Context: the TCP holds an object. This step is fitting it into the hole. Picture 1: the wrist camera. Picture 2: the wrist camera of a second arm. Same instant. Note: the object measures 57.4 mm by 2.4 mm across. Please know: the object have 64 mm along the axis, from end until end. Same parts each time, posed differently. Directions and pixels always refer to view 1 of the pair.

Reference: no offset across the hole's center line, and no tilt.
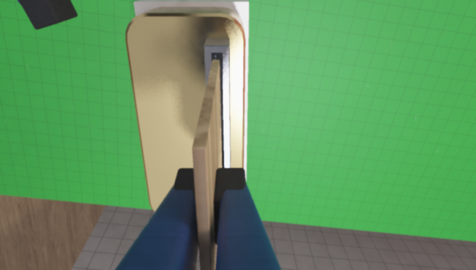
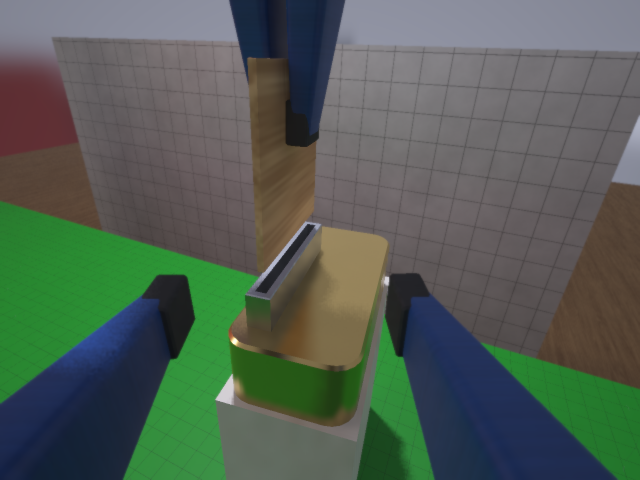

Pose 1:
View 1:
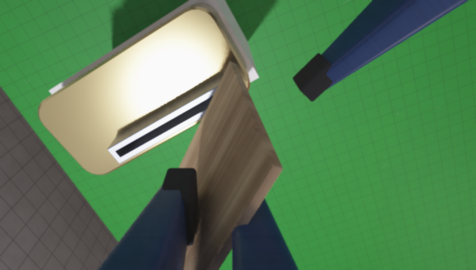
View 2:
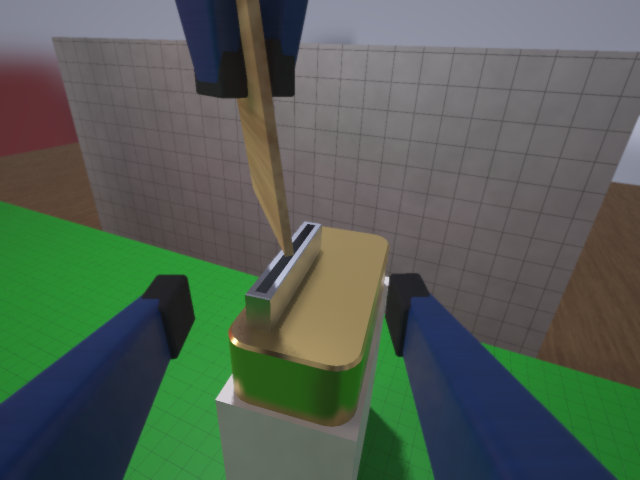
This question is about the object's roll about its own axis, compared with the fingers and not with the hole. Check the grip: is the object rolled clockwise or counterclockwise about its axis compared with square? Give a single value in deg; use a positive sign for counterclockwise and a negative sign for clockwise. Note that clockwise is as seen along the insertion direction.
-26
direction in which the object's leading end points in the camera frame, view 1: [-0.14, -0.48, 0.86]

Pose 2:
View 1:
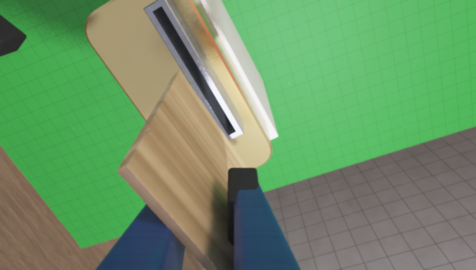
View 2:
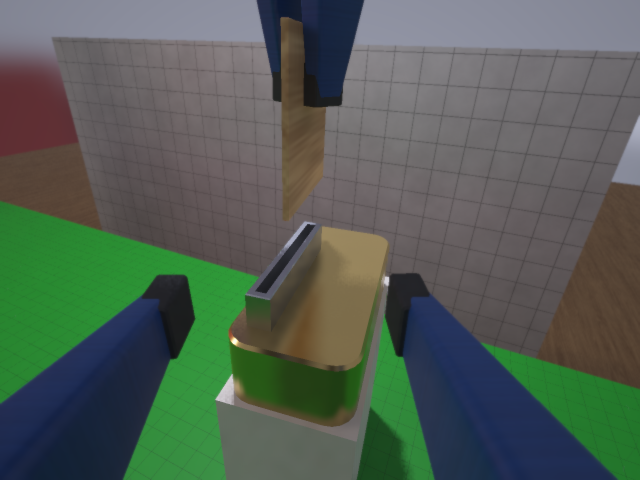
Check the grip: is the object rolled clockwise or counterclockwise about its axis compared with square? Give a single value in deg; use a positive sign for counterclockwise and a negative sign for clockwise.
31
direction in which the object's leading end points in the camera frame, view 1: [-0.01, -0.44, 0.90]
